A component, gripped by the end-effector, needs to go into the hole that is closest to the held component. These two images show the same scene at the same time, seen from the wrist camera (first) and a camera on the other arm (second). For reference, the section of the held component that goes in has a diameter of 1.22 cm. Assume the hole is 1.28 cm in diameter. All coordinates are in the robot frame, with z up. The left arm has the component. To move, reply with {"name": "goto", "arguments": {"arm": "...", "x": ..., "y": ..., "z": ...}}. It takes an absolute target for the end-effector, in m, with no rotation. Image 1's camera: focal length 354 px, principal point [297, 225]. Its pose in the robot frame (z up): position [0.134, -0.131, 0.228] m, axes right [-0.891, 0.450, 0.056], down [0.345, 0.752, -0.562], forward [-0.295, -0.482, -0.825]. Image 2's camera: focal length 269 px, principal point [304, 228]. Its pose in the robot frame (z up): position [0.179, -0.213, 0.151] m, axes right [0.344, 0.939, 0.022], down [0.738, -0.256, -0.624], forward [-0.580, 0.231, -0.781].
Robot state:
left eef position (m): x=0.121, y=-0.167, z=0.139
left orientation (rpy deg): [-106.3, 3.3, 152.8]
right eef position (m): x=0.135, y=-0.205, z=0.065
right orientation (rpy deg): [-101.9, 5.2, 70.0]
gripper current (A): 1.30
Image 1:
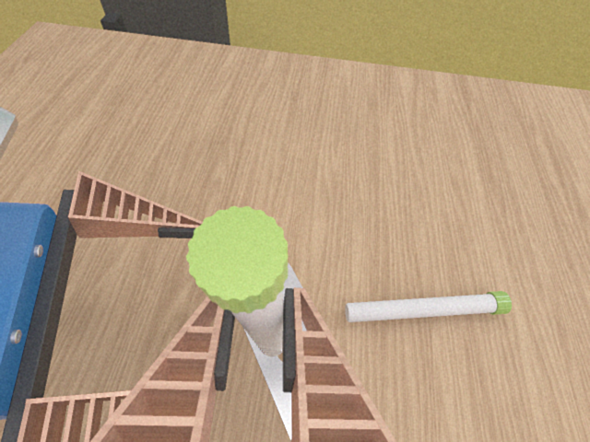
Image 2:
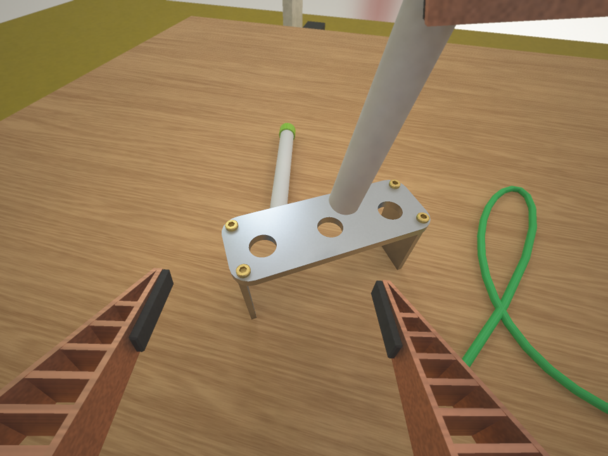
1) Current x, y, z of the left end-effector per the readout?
x=0.121, y=-0.167, z=0.139
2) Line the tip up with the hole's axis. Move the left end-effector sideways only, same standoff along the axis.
{"name": "goto", "arguments": {"arm": "left", "x": 0.112, "y": -0.166, "z": 0.139}}
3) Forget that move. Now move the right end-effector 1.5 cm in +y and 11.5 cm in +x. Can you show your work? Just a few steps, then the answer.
Now at x=0.135, y=-0.205, z=0.065
Move by x=0.115, y=0.015, z=0.000
x: 0.135 + 0.115 = 0.250
y: -0.205 + 0.015 = -0.190
z: 0.065 + 0.000 = 0.065
Answer: {"name": "goto", "arguments": {"arm": "right", "x": 0.250, "y": -0.190, "z": 0.065}}
